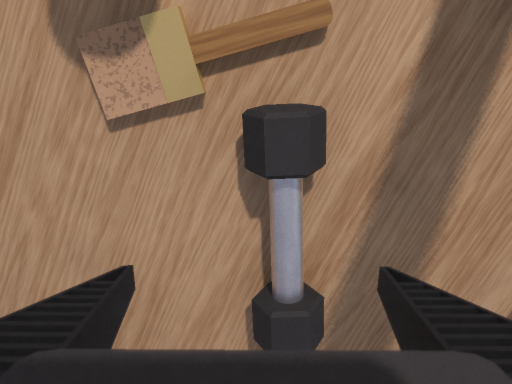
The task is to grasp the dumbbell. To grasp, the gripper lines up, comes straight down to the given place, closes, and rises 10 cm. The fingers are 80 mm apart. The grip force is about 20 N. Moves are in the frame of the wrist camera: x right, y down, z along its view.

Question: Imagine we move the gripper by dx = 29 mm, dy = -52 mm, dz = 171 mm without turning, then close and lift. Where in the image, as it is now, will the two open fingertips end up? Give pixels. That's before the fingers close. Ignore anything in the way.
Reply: (241, 159) and (349, 159)

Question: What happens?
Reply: It swings in the fingers, since they grip too far from its center of mass.

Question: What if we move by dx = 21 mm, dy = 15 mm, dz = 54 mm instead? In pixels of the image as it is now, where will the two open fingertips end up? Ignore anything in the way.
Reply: (213, 285) and (389, 285)

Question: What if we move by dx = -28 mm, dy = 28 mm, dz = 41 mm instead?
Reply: (97, 323) and (285, 324)

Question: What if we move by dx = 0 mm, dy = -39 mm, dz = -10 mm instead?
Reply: (124, 155) and (387, 156)

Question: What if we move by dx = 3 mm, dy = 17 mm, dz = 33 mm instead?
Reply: (164, 301) and (360, 302)

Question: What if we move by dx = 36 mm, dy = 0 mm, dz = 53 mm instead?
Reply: (246, 253) and (422, 254)

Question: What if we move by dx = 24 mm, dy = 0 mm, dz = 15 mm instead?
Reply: (213, 268) and (433, 269)
